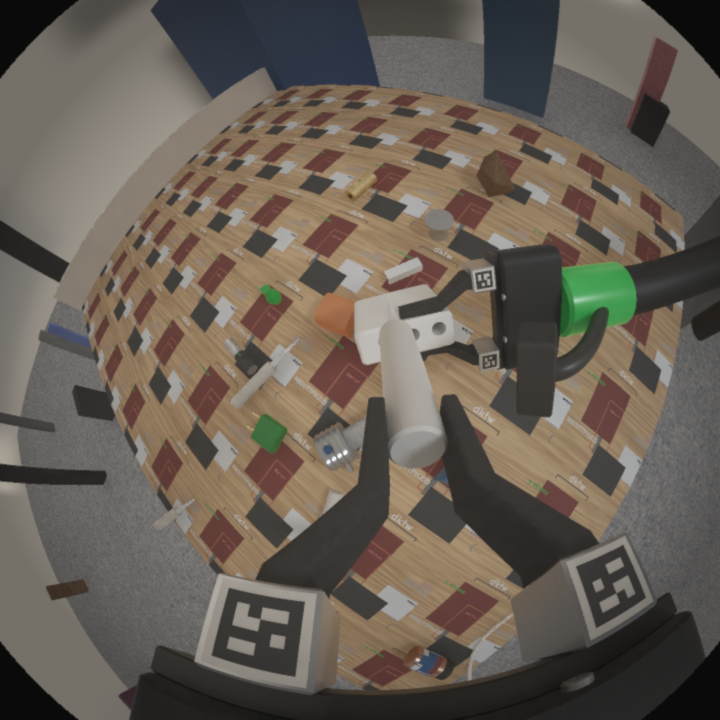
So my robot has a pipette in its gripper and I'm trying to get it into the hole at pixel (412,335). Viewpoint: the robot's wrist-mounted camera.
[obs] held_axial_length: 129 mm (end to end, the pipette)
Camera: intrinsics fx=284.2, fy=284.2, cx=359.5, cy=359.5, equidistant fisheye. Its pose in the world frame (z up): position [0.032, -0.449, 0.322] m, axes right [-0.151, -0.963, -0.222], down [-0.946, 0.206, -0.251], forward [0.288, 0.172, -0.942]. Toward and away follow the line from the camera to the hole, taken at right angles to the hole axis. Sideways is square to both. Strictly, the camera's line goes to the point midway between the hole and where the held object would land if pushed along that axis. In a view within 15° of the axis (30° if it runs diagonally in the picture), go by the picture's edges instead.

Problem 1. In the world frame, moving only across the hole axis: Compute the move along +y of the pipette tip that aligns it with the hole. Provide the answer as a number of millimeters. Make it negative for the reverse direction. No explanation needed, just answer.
-10.7

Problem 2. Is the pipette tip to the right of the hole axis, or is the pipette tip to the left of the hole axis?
left

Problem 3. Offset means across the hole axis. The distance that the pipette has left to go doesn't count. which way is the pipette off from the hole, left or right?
left

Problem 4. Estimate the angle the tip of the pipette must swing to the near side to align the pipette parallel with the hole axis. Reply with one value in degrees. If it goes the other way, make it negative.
2.7

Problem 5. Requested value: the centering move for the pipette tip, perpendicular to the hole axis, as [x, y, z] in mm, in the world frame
[-18.4, -10.7, -20.6]

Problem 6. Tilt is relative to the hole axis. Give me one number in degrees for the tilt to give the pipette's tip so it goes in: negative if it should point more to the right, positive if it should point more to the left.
+1.9°

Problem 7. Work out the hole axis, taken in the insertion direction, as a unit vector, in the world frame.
[0.73, 0.06, -0.68]

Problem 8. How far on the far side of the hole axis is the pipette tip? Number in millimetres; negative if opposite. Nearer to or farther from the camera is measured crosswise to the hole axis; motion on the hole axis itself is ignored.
-28.8

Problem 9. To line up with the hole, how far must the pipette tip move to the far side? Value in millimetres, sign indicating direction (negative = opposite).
28.8

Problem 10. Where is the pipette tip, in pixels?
[389, 302]

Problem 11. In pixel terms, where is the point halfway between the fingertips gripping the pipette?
[412, 418]

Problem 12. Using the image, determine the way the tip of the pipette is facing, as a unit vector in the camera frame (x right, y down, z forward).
[0.03, -0.48, 0.88]

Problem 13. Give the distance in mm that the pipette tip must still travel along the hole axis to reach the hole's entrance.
0.2 mm

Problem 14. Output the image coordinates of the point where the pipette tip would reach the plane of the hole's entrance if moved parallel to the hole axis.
[388, 302]

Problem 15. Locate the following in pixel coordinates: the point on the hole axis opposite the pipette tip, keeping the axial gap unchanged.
[412, 335]
